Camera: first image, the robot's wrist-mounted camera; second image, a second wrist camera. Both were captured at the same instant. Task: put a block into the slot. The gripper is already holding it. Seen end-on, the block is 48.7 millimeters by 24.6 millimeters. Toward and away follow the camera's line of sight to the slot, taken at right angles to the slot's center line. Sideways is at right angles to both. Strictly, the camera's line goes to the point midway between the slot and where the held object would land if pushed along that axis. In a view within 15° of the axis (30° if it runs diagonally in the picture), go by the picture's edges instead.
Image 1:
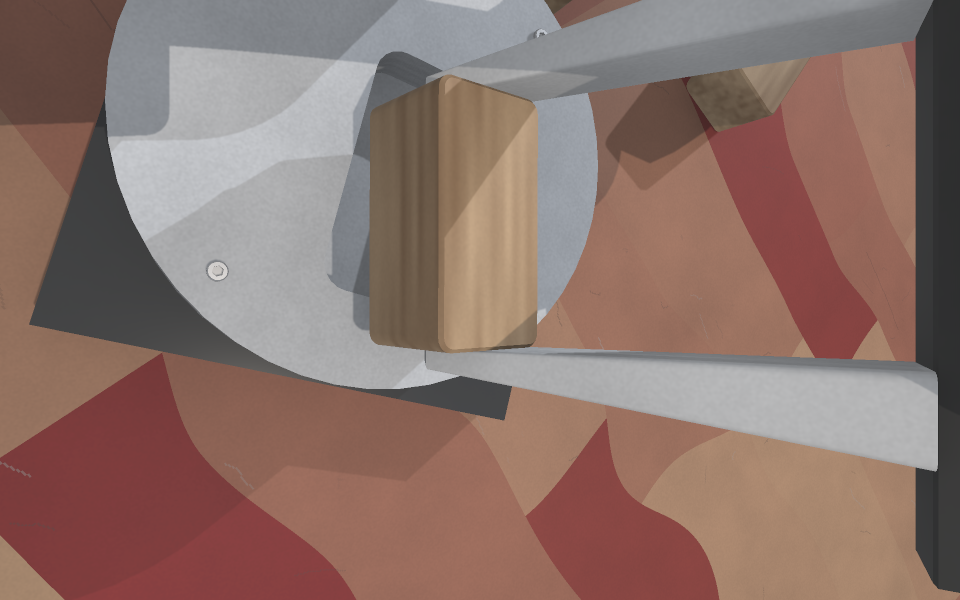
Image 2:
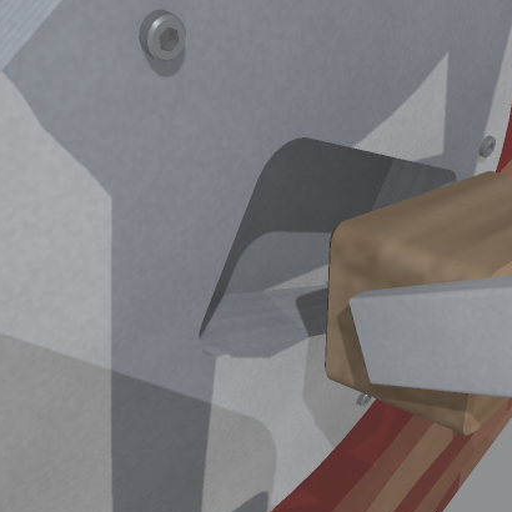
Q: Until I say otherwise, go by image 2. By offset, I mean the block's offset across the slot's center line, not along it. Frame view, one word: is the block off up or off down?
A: up
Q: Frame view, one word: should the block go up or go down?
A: down
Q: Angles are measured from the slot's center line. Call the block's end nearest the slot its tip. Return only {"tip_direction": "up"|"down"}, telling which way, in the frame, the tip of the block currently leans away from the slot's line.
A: {"tip_direction": "down"}
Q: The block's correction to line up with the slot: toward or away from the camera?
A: Toward
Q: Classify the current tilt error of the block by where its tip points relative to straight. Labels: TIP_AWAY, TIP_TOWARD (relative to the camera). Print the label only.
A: TIP_AWAY
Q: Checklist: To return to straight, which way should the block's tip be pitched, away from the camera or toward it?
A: The tip should be pitched 6.8° toward the camera.
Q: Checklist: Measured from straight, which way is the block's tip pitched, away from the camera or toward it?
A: The tip is pitched 6.8° away from the camera.
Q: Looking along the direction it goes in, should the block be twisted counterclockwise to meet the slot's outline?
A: No.
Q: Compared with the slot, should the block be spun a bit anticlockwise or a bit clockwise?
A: clockwise
